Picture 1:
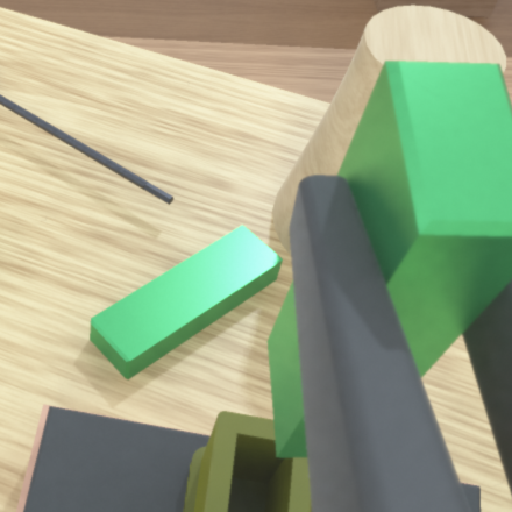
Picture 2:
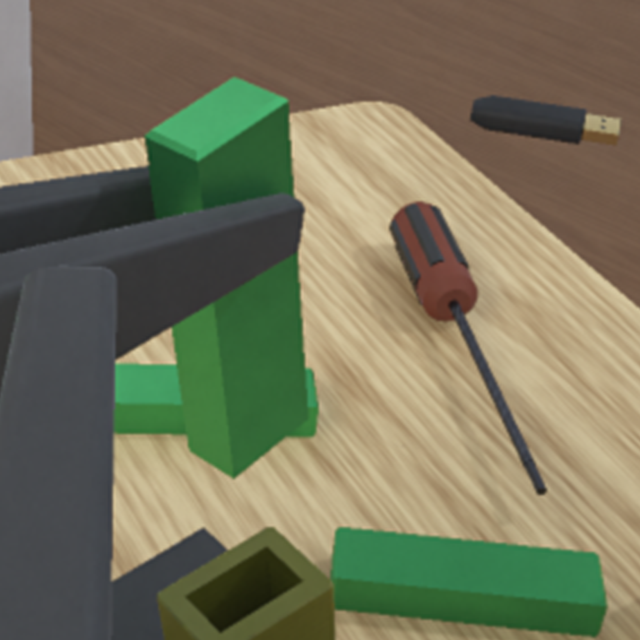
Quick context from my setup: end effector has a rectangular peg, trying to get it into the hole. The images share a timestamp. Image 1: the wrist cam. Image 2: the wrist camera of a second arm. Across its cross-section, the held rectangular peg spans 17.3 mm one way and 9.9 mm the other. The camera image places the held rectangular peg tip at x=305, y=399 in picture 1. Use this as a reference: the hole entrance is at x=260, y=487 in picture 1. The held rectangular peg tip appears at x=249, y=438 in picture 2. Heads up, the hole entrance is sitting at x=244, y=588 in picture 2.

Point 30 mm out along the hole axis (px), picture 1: x=294, y=435
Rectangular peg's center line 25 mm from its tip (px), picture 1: x=350, y=325
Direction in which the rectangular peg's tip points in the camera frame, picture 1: [-0.04, 0.50, 0.87]
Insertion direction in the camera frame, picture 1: [-0.04, 0.50, 0.87]
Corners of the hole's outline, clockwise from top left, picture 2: x=184, y=596, x=267, y=545, x=304, y=581, x=220, y=633
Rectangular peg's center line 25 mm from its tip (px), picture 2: x=237, y=317
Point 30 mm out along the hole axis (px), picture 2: x=230, y=467
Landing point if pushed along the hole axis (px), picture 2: x=263, y=578
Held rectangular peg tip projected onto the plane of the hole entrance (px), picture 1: x=264, y=465
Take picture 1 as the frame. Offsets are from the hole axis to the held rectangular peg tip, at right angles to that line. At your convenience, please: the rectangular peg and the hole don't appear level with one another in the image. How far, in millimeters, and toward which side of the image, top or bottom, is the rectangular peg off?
Toward the top, 4 mm
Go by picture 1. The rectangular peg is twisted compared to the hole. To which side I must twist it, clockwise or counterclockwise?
Clockwise
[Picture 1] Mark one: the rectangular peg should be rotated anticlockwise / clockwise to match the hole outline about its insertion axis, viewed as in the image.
clockwise
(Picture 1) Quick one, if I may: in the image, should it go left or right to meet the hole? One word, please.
left
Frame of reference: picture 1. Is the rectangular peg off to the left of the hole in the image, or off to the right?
It's off to the right.
